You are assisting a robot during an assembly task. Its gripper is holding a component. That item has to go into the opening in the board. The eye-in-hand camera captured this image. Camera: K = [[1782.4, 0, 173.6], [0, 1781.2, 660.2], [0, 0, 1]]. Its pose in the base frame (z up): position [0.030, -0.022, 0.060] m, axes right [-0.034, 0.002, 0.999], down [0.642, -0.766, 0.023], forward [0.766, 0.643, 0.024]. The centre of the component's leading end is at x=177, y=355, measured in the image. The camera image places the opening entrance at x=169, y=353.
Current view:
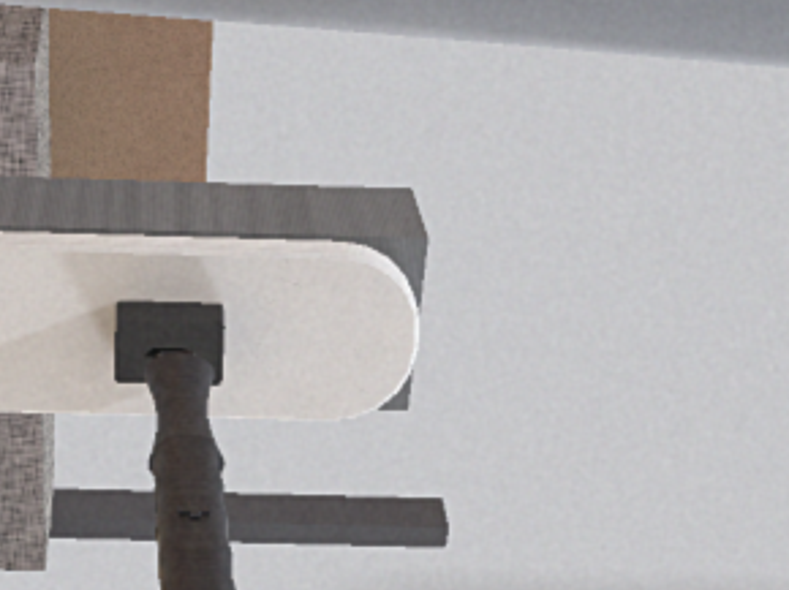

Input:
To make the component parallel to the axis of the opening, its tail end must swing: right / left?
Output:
left
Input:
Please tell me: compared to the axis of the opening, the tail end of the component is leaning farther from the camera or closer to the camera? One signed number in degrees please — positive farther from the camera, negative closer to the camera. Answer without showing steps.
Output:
-1
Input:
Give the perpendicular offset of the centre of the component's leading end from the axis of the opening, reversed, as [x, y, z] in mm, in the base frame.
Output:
[4.5, -1.2, -0.8]
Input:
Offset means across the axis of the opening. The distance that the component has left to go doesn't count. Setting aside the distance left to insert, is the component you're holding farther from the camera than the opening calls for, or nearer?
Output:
Nearer
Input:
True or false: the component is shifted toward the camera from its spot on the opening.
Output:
True
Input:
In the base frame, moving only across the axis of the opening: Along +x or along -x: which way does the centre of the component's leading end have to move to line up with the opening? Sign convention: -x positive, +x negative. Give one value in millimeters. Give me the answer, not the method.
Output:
-4
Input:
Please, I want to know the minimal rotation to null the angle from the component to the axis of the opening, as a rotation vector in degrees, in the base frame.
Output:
[1, 0, 1]
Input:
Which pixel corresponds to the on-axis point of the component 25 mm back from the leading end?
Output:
x=185, y=448
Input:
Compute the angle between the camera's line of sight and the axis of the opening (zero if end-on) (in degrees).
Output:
25
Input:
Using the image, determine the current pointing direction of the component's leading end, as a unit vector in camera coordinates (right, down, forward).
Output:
[-0.03, -0.56, 0.83]
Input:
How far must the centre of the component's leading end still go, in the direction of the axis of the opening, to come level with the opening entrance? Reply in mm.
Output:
11 mm
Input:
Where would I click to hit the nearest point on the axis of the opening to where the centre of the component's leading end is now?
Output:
x=169, y=389
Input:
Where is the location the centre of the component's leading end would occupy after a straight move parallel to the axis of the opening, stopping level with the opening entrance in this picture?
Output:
x=176, y=320
